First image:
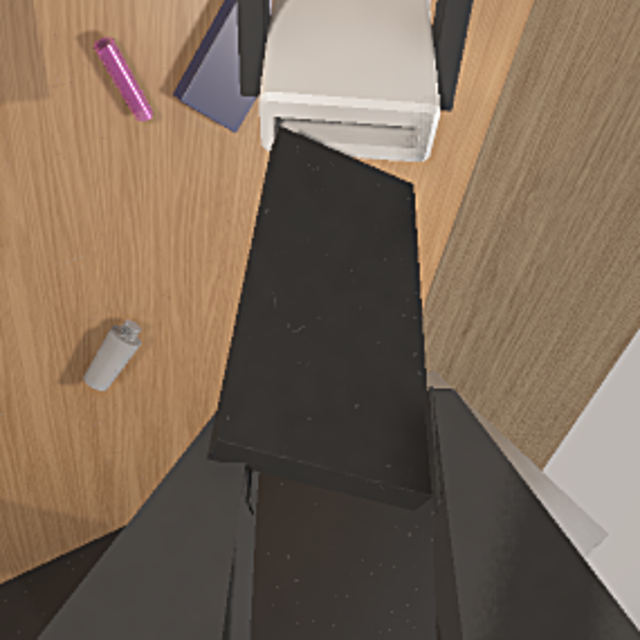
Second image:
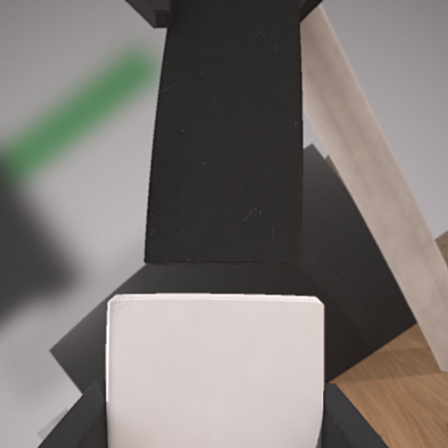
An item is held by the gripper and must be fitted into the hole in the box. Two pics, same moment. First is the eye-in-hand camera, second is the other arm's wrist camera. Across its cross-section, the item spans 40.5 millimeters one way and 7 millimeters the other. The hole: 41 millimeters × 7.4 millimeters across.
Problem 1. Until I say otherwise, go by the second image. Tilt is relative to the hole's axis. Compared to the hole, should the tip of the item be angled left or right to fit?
Right.

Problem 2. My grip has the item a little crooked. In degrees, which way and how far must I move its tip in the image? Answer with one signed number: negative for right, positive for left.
-2.0°

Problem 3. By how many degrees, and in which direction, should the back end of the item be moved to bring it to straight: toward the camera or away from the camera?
9.6°, away from the camera

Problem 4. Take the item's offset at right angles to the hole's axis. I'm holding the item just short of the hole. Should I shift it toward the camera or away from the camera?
I should shift it toward the camera.

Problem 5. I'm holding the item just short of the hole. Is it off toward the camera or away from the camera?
It's off away from the camera.

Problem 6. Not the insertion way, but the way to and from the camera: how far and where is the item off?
2 mm too far from the camera
